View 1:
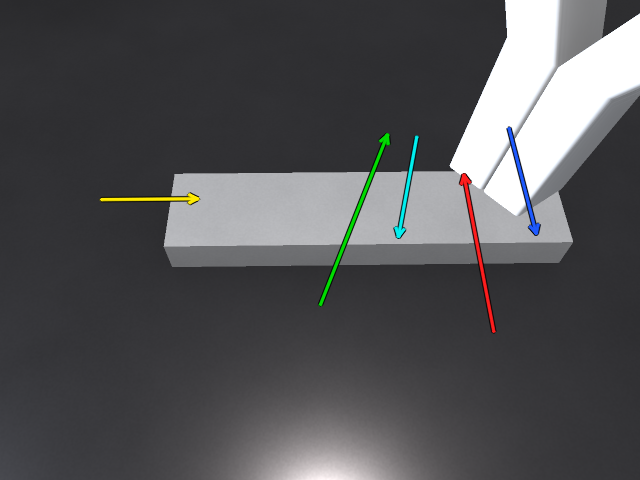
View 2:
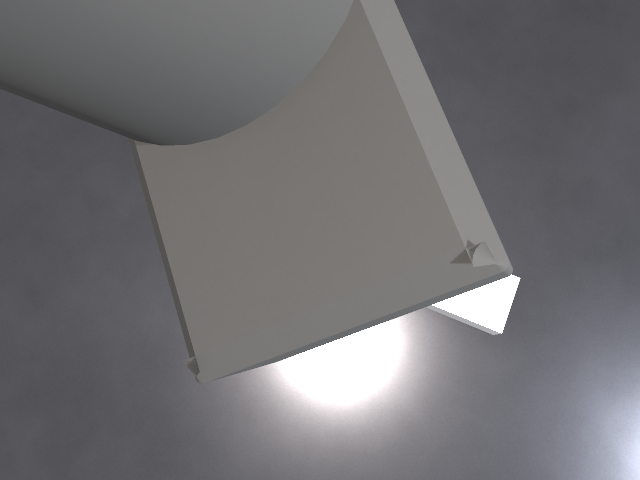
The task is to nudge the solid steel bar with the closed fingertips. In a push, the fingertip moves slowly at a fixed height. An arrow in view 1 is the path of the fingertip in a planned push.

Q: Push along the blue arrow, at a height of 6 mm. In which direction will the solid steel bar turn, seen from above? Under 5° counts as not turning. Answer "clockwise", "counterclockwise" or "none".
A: clockwise
